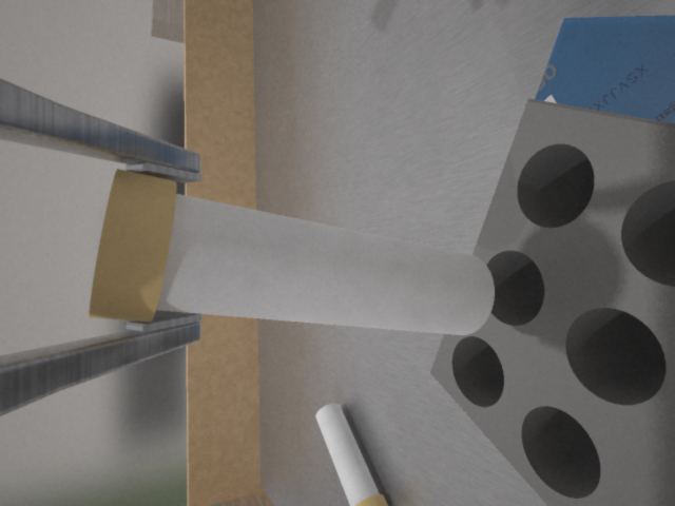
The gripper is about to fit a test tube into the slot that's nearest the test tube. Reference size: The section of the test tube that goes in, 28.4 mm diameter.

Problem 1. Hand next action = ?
Tilt the test tube's tail end 9° down in the image, pivoting on its tip. Move the test tube 1 mm up in the image and 4 mm away from the camera. Then slide it straight in.
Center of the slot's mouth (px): x=510, y=287
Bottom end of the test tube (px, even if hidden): x=464, y=294
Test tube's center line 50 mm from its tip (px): x=340, y=276
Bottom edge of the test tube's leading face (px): x=463, y=331
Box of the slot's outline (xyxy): [481, 250, 544, 325]
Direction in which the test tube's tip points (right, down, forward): [0.87, 0.16, 0.46]
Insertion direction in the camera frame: [0.88, 0.00, 0.47]
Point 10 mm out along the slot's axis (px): x=492, y=289
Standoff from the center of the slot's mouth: 28 mm
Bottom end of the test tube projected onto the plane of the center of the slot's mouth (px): x=518, y=290
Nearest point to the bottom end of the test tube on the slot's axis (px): x=456, y=291
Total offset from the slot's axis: 4 mm
